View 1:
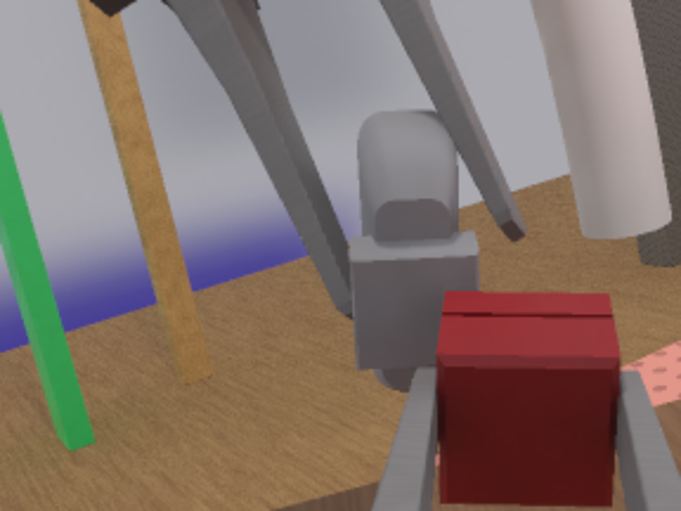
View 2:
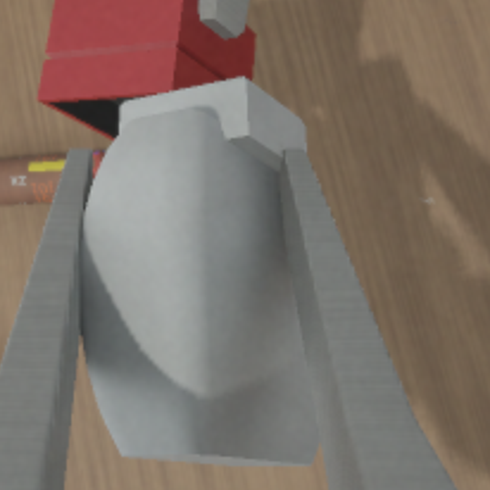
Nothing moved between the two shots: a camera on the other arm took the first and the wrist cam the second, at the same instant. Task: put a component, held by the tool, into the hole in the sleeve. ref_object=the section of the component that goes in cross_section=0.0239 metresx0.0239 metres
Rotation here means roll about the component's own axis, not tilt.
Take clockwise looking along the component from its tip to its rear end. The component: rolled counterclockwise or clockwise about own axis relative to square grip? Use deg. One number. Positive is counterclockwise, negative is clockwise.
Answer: -30
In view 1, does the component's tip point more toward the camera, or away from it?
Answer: Toward
